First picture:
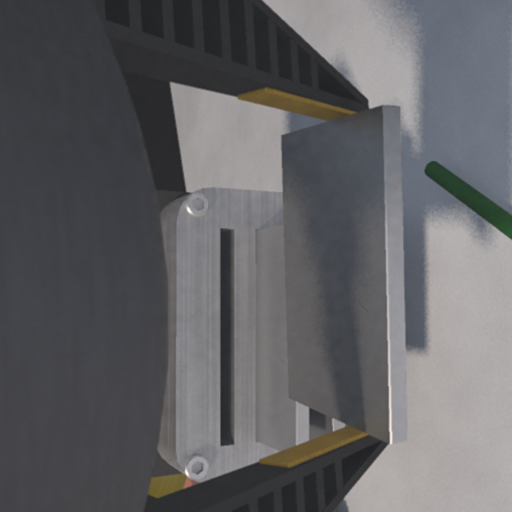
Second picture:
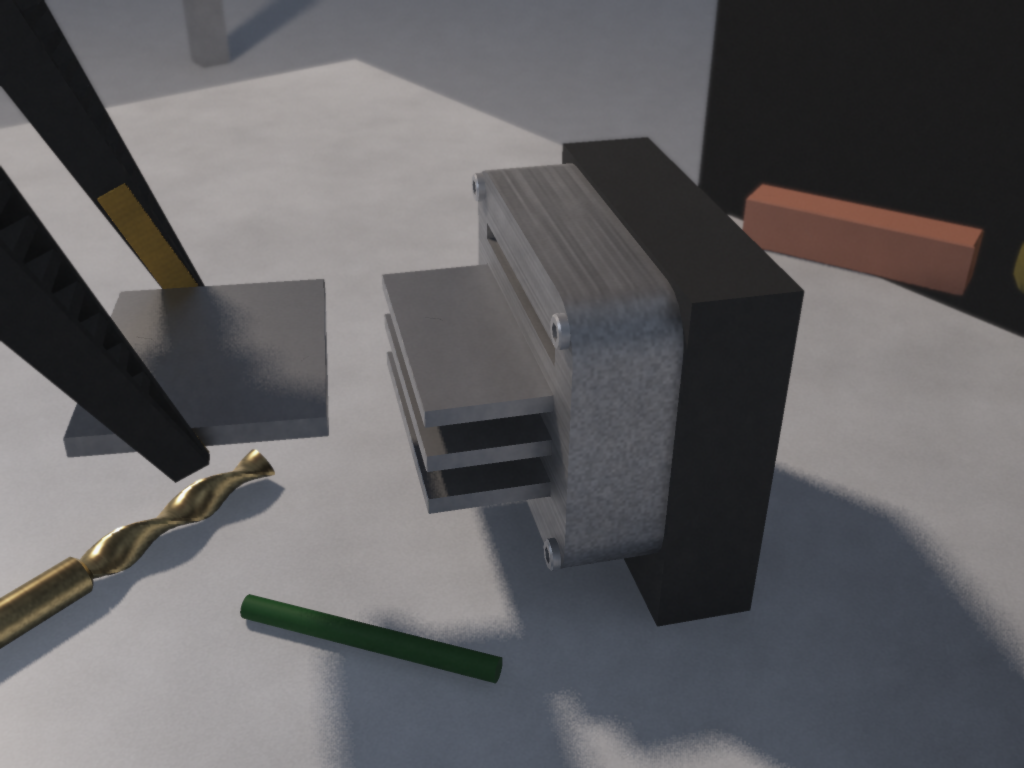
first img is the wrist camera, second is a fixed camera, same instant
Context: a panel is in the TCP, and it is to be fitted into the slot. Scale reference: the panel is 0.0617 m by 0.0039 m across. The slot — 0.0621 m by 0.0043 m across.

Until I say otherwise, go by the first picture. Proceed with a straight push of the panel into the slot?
No. Swing the panel's tail end 4 degrees up in the image, pivoting on its leading end. Twist it 4 degrees clockwise, as seen from its tail end. Move the panel 18.0 mm down in the image and 0.8 mm away from the camera. Then slide it straight in.
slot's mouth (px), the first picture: [227, 336]
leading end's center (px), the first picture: [291, 267]
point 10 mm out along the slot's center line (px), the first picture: [240, 337]
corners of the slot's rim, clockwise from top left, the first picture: [220, 228], [234, 228], [234, 444], [220, 446]
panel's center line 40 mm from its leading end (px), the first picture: [384, 275]
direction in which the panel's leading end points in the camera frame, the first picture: [-0.51, -0.03, 0.86]
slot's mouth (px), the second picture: [517, 287]
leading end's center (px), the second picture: [326, 347]
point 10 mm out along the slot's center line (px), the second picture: [472, 291]
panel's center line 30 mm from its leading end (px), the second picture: [170, 359]
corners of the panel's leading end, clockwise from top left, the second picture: [324, 278], [325, 294], [329, 436], [327, 417]
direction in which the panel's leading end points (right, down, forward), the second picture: [0.99, -0.08, 0.14]
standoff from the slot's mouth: 43.3 mm
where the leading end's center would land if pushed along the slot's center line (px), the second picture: [538, 324]
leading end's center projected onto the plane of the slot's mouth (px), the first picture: [226, 273]
